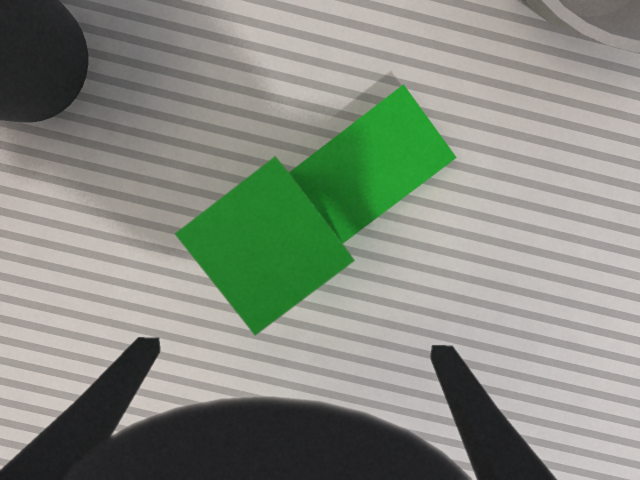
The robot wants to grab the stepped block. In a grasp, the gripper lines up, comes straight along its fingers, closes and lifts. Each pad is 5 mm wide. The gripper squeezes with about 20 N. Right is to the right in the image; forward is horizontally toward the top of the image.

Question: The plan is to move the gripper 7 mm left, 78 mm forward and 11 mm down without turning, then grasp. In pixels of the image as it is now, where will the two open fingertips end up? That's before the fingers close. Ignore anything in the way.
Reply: (142, 75) and (404, 83)

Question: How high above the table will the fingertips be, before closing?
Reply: 44 mm

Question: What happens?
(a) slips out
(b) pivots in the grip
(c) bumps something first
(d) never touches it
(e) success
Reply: d

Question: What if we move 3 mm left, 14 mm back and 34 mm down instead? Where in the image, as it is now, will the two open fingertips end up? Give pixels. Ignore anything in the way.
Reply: (186, 351) and (396, 357)

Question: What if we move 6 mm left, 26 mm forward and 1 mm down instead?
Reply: (136, 252) and (410, 260)

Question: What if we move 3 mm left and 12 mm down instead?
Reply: (165, 331) and (411, 337)

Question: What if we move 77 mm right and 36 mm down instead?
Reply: (403, 312) and (611, 317)

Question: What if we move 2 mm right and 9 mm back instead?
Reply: (166, 373) and (435, 380)

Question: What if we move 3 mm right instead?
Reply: (171, 343) and (442, 350)

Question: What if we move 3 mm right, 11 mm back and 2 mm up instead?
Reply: (167, 385) and (441, 392)
